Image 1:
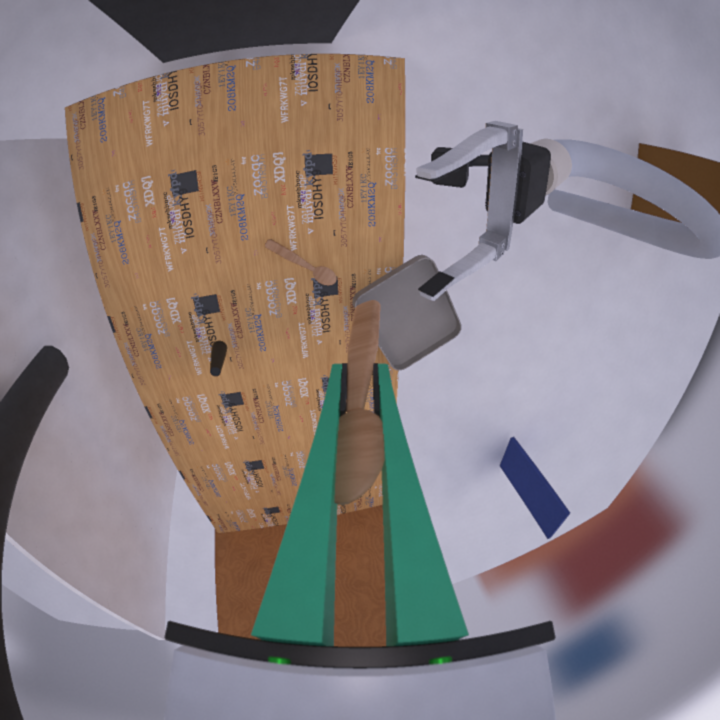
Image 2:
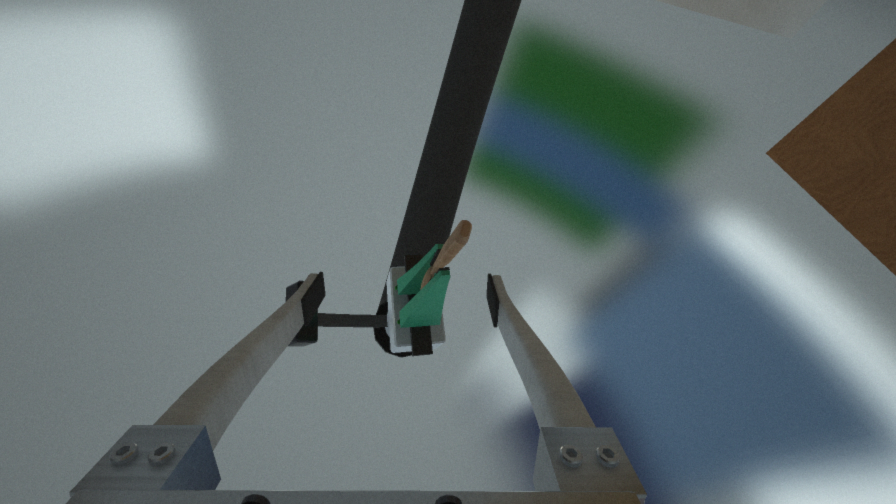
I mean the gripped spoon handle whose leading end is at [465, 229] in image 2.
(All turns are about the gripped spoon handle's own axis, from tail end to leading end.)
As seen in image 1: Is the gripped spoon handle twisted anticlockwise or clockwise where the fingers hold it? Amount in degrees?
24° anticlockwise
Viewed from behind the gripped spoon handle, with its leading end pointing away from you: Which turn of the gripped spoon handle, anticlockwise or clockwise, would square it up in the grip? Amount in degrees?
24° clockwise
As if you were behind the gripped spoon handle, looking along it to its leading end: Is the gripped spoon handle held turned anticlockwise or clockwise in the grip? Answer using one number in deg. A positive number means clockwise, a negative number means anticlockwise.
-24
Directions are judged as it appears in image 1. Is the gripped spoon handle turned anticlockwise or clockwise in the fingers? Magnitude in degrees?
24° anticlockwise
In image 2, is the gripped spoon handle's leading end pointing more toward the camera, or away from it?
Toward
